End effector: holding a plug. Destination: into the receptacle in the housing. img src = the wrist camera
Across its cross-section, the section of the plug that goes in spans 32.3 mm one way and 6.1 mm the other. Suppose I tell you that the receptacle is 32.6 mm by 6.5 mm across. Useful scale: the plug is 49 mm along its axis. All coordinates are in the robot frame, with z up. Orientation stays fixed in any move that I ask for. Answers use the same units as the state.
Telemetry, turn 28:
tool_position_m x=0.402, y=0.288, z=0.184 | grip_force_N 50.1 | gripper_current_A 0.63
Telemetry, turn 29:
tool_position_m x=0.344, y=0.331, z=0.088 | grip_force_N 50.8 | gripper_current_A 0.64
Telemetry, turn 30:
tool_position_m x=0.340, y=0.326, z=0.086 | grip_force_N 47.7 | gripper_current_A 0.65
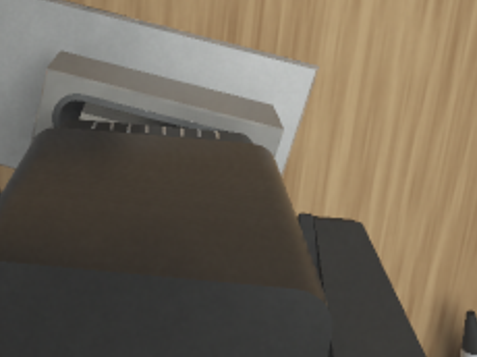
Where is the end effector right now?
x=0.340, y=0.326, z=0.086

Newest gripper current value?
0.65 A

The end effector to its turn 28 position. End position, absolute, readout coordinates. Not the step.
x=0.402, y=0.288, z=0.184
